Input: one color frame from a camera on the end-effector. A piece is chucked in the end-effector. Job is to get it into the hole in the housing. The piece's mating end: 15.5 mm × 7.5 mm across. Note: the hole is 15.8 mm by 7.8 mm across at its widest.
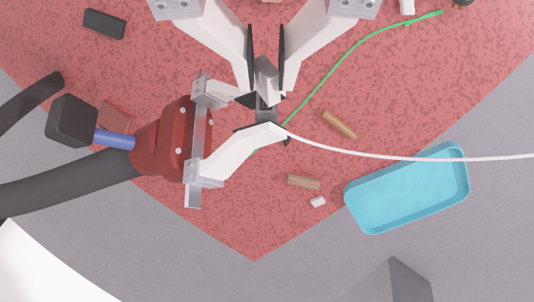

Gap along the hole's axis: 7.2 mm
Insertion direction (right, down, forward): [0.05, 0.30, 0.95]

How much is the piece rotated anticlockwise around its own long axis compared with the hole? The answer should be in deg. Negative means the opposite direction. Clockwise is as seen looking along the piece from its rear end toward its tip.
30
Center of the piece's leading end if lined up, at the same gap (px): [264, 92]

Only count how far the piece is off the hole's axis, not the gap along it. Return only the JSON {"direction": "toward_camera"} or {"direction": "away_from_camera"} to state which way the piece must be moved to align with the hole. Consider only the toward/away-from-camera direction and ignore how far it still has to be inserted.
{"direction": "away_from_camera"}

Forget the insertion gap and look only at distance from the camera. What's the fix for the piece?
Move it away from the camera.
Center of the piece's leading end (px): [268, 96]

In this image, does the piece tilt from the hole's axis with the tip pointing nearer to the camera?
Yes

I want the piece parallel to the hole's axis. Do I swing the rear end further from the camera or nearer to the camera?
Nearer
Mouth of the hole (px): [265, 98]
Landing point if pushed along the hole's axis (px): [268, 101]

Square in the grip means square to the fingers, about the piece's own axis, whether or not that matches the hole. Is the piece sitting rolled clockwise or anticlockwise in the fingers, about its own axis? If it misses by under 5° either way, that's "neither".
Anticlockwise
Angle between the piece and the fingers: 13°
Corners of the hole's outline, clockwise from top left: [258, 87], [271, 86], [272, 110], [258, 110]
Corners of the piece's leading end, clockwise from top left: [255, 90], [266, 85], [280, 102], [269, 107]
